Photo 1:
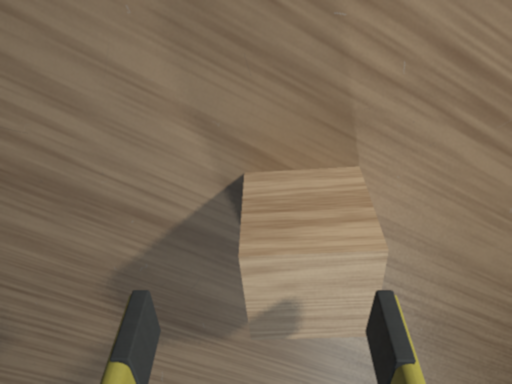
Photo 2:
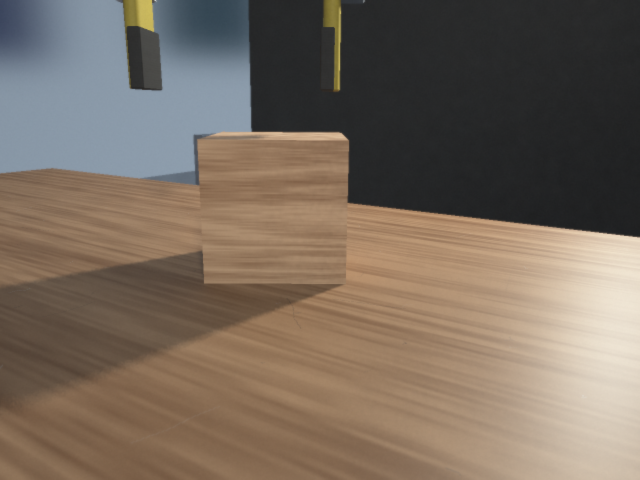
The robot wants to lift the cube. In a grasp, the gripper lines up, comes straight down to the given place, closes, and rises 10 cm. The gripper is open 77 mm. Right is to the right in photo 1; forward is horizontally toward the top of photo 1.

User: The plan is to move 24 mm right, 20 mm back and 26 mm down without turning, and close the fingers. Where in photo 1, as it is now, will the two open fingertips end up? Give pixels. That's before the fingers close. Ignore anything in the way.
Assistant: [228, 289] and [403, 289]

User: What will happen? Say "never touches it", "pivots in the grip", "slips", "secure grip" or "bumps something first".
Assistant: secure grip
